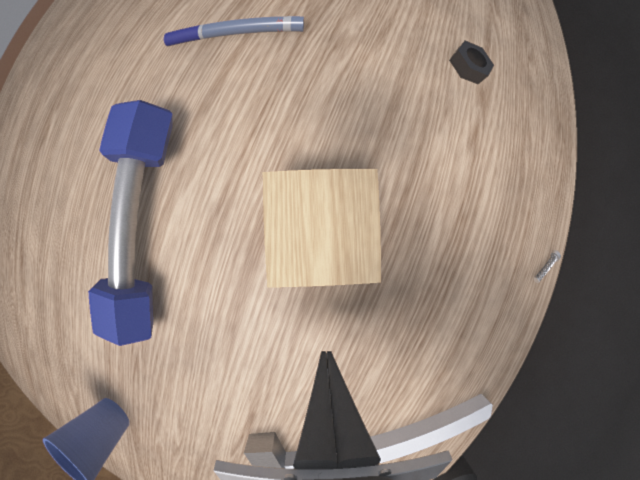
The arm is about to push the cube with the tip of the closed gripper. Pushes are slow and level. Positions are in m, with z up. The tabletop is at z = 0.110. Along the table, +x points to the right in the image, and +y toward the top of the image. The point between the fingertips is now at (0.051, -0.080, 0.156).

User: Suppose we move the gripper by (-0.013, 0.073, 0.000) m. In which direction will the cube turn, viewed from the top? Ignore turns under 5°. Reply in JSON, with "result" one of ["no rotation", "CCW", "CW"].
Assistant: {"result": "CW"}

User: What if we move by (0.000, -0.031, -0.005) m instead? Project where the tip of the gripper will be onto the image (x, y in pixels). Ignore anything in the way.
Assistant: (325, 388)

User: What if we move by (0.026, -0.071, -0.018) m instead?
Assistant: (356, 415)

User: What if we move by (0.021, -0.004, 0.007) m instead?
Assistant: (359, 364)

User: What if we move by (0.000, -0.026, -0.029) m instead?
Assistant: (323, 366)

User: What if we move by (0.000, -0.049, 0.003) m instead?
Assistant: (325, 415)

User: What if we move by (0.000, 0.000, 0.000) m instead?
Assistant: (325, 355)

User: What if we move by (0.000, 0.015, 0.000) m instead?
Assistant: (326, 334)

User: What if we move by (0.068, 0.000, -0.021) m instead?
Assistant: (414, 335)
